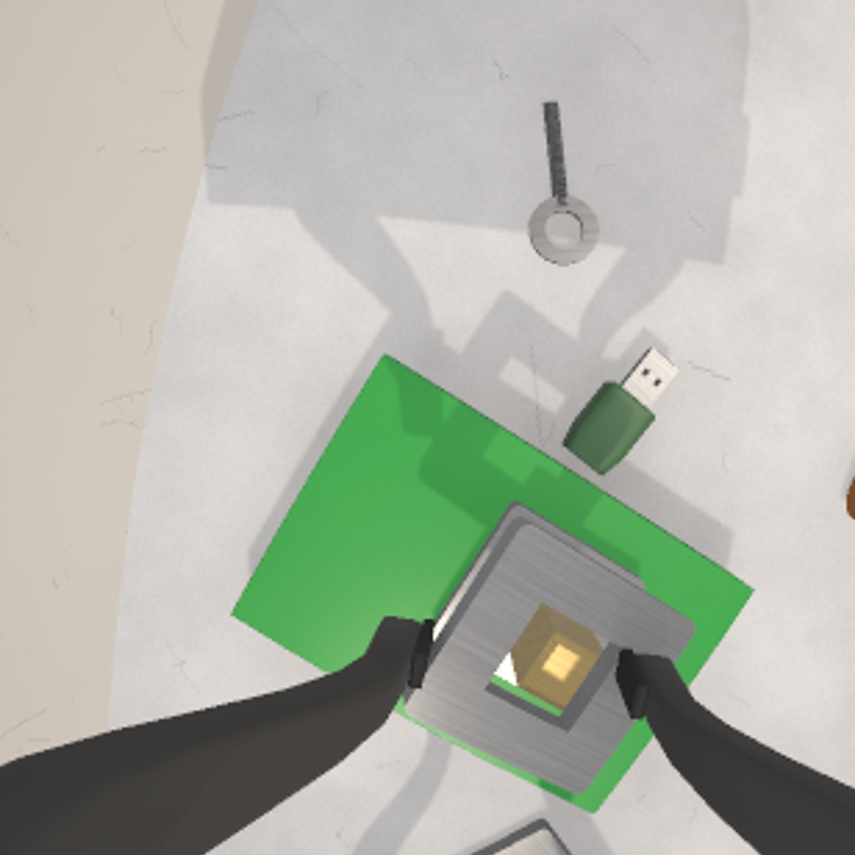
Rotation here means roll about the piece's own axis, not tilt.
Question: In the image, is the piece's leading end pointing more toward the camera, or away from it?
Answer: away

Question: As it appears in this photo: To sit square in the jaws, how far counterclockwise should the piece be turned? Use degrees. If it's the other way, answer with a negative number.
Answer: 24

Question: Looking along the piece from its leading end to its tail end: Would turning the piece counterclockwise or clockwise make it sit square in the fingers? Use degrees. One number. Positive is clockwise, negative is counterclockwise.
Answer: 24
